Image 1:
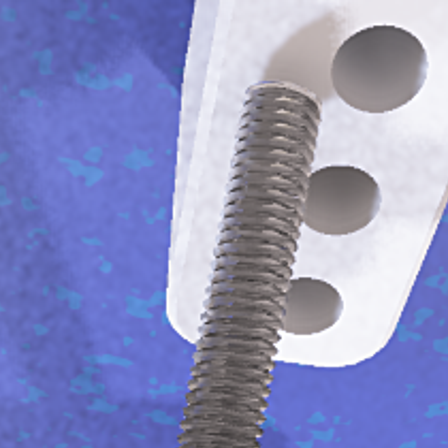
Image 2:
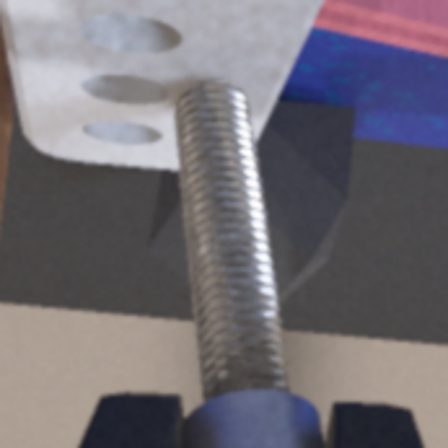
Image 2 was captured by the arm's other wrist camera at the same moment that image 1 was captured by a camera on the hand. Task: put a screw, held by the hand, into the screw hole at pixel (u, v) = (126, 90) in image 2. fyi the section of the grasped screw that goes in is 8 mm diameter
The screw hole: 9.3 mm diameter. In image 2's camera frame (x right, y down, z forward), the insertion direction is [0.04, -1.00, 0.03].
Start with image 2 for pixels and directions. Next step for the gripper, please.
Tilt the screw's back end 6 deg left and 29 deg away from the camera, pivoting on its tip. Shift the screw 8.8 mm left and 3.4 mm away from the camera. Then guide it straight in.
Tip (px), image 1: (283, 100)
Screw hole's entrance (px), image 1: (379, 70)
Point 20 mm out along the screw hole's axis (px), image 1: (392, 205)
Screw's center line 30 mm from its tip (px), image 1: (227, 398)
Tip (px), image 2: (211, 105)
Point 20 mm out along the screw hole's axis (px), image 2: (117, 279)
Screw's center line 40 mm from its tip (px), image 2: (251, 437)
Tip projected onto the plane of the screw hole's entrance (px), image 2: (211, 86)
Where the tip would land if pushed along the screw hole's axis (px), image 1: (283, 88)
